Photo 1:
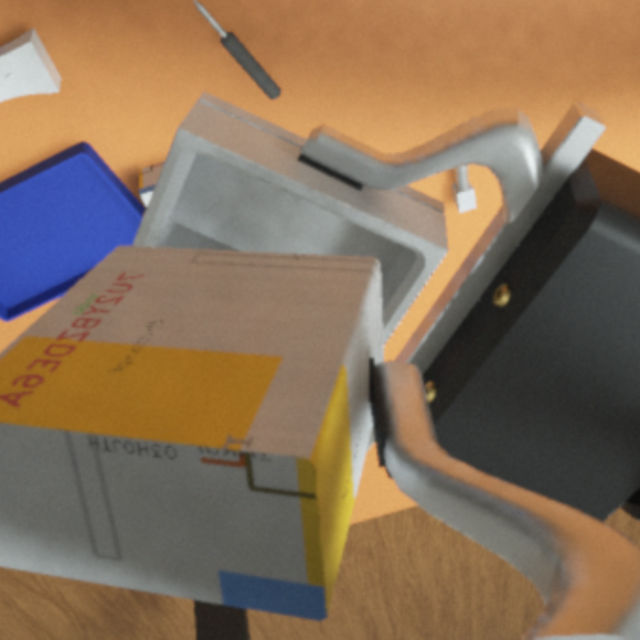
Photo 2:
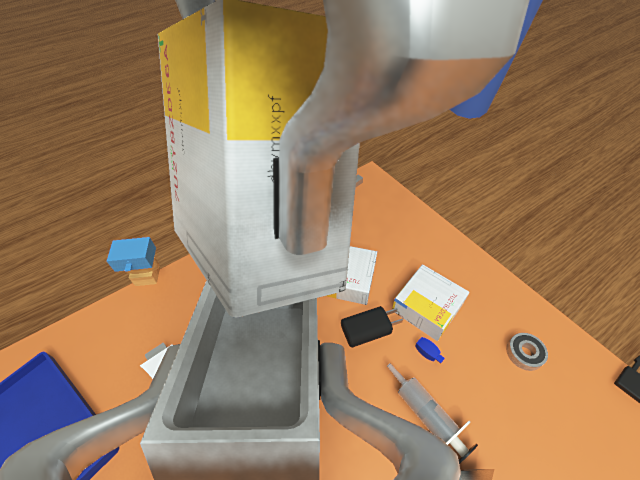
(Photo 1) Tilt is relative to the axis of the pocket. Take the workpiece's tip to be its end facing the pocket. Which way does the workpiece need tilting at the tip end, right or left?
Left
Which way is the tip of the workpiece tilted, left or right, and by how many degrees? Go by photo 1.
Right, 8.1 degrees
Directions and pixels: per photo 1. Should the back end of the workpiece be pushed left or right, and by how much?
Right, 8.1°
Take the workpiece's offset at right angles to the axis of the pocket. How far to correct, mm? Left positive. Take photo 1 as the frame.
-3.6 mm
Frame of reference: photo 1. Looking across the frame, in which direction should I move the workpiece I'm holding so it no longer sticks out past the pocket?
To the right.
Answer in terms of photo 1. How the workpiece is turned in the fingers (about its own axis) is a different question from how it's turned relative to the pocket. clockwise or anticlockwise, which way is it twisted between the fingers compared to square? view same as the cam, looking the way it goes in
anticlockwise
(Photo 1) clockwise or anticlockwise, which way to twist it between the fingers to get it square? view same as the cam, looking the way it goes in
clockwise
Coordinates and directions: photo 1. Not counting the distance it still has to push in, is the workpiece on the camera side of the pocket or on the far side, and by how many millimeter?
On the camera side, 1.1 mm.
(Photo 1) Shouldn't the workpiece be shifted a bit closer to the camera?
No
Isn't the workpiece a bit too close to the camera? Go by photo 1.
Yes
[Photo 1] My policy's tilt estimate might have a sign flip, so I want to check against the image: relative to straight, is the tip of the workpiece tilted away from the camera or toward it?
The tip is tilted away from the camera.
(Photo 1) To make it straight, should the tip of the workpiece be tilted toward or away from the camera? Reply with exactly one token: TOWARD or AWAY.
TOWARD
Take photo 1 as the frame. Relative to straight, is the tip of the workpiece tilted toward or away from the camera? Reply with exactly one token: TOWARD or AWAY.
AWAY
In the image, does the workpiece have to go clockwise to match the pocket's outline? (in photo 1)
Yes.
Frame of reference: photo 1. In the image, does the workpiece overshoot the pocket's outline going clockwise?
No.
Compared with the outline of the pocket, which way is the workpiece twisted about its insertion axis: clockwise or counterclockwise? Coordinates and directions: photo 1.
It's twisted counterclockwise.
